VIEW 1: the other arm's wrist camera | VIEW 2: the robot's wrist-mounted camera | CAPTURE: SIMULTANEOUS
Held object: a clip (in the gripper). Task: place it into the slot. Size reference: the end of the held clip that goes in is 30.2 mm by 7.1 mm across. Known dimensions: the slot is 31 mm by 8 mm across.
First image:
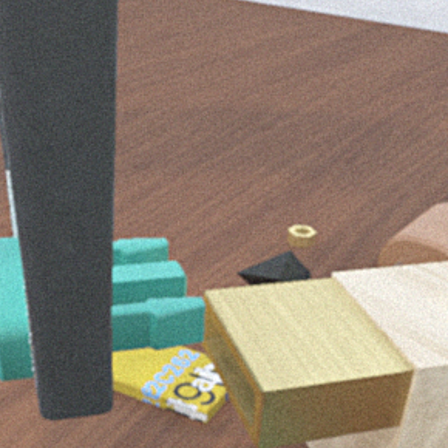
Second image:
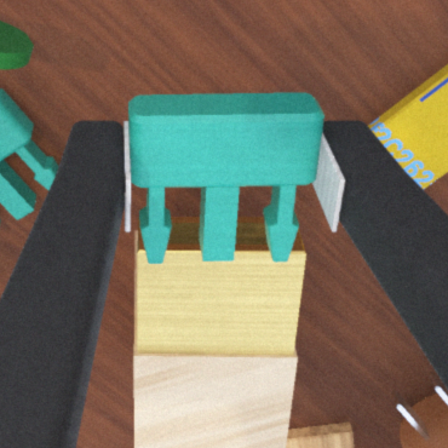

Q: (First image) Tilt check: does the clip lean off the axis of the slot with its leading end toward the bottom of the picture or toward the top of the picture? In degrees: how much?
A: 0.0°
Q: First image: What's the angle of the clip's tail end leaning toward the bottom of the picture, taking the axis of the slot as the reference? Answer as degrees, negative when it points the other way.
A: 0.0
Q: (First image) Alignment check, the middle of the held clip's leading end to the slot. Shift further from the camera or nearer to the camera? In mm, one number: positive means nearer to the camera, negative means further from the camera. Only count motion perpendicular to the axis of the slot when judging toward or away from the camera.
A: -13.5
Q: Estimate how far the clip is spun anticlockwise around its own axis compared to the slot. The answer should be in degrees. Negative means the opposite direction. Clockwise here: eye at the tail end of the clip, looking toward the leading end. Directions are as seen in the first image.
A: 1.9
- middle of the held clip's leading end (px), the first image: [182, 286]
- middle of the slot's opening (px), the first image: [228, 365]
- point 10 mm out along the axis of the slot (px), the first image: [179, 371]
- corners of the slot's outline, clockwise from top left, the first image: [206, 309], [255, 395], [252, 429], [205, 340]
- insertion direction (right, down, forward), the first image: [0.95, -0.13, 0.29]
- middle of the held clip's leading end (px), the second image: [215, 251]
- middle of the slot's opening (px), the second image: [218, 233]
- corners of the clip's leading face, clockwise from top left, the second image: [146, 241], [281, 239], [288, 262], [147, 264]
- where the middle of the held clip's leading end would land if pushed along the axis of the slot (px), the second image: [213, 293]
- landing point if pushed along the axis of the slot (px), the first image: [239, 281]
